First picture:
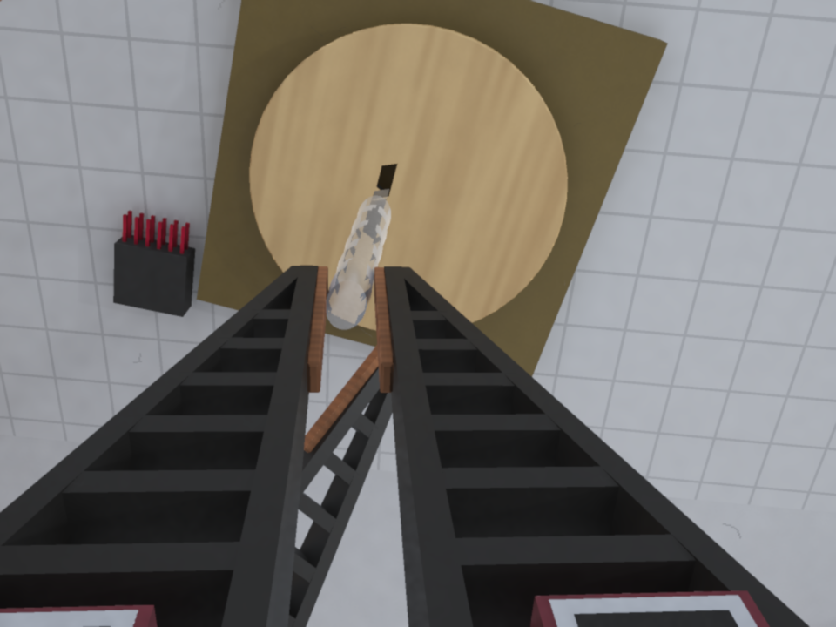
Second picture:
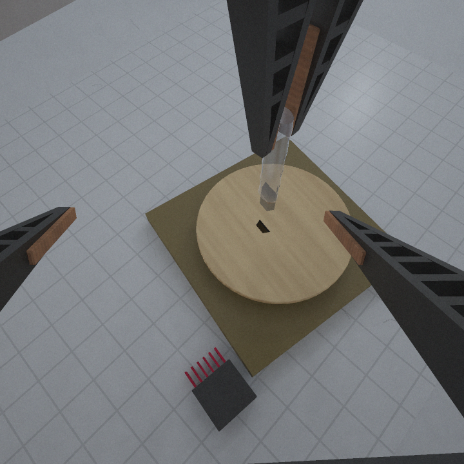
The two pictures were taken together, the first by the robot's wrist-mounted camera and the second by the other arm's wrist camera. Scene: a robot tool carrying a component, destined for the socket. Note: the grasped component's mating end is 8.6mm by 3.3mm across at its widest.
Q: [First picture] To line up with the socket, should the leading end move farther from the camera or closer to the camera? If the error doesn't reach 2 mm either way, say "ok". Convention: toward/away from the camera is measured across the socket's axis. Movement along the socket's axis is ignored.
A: ok
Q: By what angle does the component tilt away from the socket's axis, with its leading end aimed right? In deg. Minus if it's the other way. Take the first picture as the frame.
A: 0
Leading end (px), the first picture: x=378, y=203
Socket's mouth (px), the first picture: x=386, y=178
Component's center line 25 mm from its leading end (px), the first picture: x=366, y=240
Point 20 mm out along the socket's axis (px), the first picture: x=378, y=201
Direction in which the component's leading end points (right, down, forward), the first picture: [0.06, -0.45, 0.89]
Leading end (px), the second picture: x=265, y=205
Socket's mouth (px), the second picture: x=262, y=227
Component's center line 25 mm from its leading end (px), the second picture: x=271, y=173
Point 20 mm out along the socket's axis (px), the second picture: x=265, y=207
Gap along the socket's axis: 21.6 mm
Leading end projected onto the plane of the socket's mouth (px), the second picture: x=262, y=227
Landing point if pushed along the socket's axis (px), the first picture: x=386, y=177
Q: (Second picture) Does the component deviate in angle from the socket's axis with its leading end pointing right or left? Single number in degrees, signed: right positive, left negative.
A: 0
